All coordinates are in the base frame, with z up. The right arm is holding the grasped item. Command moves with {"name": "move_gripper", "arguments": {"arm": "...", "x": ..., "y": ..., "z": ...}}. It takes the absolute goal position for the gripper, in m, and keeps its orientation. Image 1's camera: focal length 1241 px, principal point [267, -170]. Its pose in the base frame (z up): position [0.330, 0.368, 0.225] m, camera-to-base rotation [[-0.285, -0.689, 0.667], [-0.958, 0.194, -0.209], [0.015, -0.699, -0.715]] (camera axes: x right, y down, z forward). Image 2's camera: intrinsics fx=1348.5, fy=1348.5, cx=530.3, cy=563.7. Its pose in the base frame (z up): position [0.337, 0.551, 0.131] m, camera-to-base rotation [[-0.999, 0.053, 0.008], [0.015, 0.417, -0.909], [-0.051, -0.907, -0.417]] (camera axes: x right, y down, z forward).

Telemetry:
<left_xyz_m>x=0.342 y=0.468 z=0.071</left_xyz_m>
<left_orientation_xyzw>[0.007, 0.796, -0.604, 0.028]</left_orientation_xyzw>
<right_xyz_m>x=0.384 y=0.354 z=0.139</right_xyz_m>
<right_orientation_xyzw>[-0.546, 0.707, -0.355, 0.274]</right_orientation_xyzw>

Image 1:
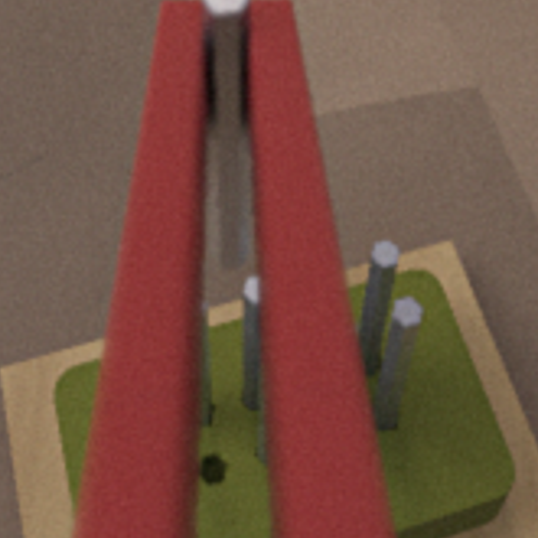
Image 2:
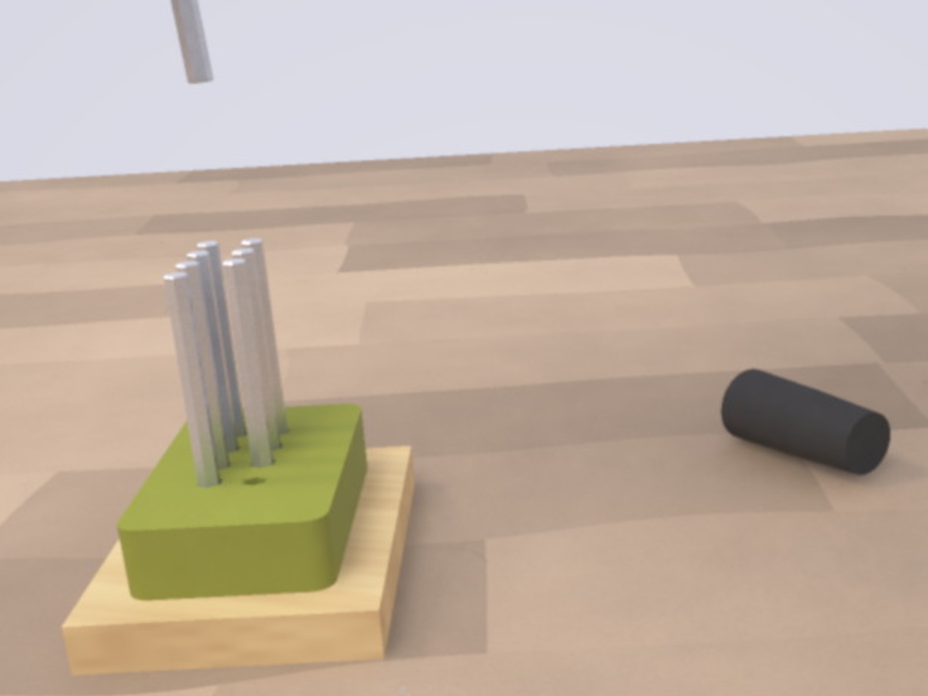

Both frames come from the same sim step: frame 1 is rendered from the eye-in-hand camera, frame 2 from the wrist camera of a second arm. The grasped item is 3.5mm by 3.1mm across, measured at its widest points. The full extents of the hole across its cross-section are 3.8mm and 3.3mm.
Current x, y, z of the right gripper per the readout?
x=0.384 y=0.354 z=0.139
